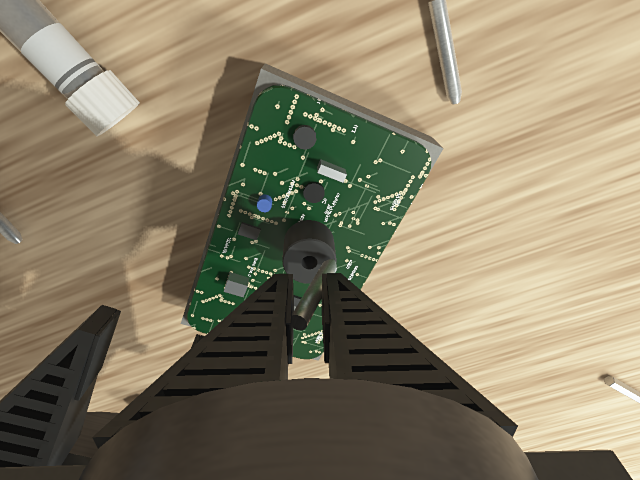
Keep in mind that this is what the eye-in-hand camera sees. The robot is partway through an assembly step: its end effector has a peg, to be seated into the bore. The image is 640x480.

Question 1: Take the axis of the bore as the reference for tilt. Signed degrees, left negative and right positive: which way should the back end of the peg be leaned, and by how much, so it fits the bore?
+19°
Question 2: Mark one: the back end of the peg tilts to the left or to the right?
left
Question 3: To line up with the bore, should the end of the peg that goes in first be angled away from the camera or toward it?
toward
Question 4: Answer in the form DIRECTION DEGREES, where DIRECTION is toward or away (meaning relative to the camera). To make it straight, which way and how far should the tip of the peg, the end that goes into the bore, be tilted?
toward 4
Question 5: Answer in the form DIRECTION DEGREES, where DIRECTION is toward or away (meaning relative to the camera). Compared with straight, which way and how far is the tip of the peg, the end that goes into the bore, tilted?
away 4
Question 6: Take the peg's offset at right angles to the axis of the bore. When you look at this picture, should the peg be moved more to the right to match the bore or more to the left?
left
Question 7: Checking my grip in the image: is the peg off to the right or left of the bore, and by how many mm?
Right, 7 mm
